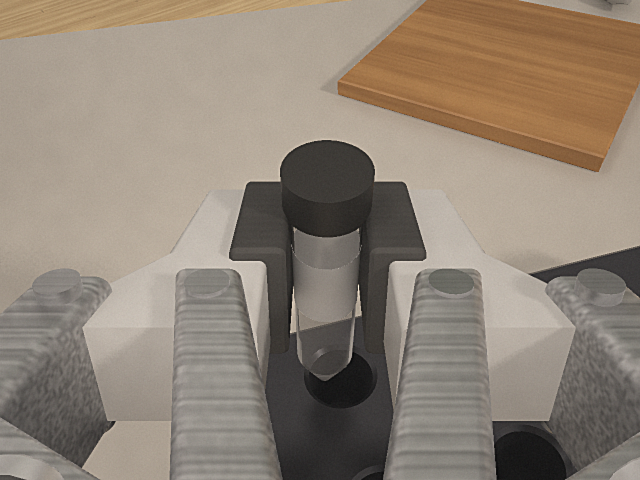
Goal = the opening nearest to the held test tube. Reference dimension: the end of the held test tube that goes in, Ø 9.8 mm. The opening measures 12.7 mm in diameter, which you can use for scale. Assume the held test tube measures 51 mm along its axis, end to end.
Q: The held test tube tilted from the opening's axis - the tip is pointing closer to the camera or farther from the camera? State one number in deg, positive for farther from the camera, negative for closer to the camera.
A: 2

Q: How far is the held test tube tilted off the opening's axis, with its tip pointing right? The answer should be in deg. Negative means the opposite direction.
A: -2

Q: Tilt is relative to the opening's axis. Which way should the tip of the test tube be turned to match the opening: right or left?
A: Right

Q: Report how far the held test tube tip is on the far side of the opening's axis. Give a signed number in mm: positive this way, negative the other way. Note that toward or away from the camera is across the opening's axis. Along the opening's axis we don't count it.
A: -2.1

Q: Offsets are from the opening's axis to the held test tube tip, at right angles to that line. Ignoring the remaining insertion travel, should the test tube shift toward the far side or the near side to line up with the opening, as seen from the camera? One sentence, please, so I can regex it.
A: It should shift toward the far side.
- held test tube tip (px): [324, 375]
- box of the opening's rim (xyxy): [308, 347, 372, 404]
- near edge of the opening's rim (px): [342, 404]
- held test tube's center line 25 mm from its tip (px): [325, 295]
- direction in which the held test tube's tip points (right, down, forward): [0.00, 0.67, 0.74]
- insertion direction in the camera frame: [0.04, 0.69, 0.72]
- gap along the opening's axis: 3.6 mm
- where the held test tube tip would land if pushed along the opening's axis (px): [325, 384]
